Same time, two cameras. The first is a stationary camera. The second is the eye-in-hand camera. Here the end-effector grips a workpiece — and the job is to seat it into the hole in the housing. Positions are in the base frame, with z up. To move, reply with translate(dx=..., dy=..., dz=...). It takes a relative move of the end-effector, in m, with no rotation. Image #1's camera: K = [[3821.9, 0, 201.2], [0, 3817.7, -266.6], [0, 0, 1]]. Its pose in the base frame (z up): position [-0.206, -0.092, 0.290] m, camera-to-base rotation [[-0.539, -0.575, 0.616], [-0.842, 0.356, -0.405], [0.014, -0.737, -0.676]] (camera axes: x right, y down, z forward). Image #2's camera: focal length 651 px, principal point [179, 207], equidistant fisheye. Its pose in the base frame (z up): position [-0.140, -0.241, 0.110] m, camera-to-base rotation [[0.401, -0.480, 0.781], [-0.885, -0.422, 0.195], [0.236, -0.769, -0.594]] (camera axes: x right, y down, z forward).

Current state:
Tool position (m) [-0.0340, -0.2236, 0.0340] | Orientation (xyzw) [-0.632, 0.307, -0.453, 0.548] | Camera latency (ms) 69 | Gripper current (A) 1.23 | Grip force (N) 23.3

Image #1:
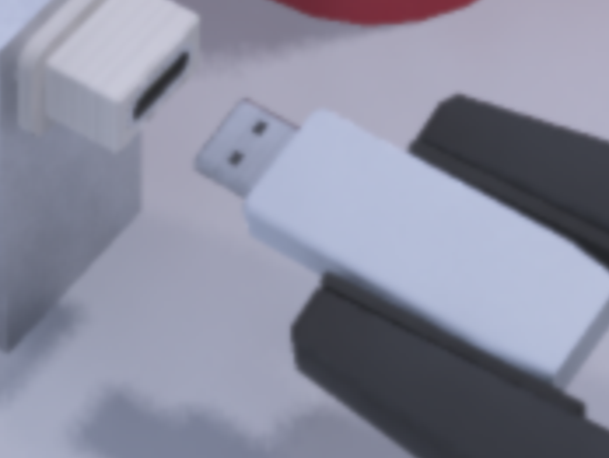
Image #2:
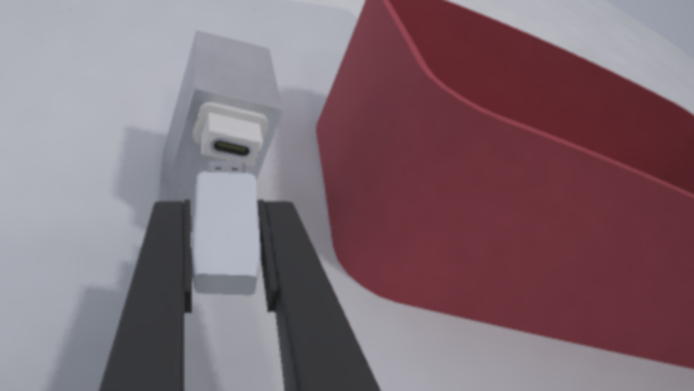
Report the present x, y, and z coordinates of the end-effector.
[-0.0340, -0.2236, 0.0340]
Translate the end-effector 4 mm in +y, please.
translate(dx=0.0000, dy=0.0040, dz=0.0000)
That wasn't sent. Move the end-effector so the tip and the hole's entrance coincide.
translate(dx=0.0076, dy=0.0014, dz=0.0001)
